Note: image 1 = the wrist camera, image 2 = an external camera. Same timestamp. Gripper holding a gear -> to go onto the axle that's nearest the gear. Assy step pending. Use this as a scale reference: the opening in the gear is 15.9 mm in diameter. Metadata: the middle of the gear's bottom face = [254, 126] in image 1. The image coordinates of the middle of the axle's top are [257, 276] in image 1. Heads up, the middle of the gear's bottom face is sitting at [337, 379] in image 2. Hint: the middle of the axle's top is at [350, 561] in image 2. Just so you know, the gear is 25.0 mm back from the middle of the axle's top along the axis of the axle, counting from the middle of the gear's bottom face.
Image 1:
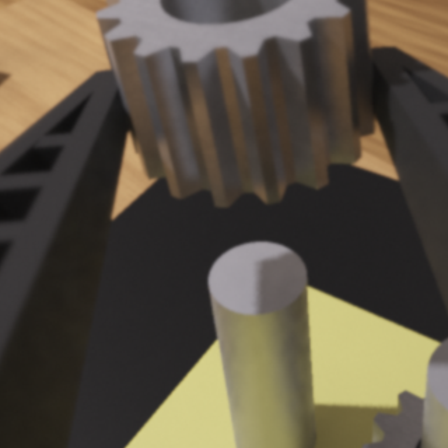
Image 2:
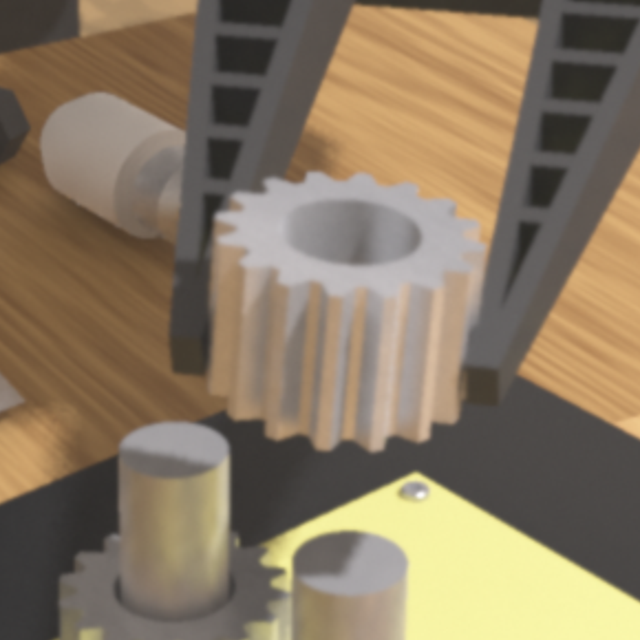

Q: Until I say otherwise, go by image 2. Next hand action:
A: Swing the gear's rear end 3° left, pivoting on its lower end. Shift the gear 1.9 mm right and 1.3 mm to the far side. Then slide it straight on.
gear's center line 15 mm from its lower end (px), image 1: [235, 20]
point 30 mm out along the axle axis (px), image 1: [238, 102]
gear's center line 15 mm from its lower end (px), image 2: [348, 263]
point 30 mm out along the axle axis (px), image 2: [355, 335]
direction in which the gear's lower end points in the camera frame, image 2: [-0.08, 0.91, 0.40]
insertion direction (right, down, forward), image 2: [-0.02, 0.93, 0.37]
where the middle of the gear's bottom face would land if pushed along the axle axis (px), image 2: [333, 567]
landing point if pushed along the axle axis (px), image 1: [268, 267]
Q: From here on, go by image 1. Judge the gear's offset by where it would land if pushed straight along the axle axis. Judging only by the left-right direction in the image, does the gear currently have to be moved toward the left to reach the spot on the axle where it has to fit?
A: Yes
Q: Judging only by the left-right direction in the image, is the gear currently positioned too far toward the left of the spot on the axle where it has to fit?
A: No
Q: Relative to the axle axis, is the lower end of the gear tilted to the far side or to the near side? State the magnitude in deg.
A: near side, 1°
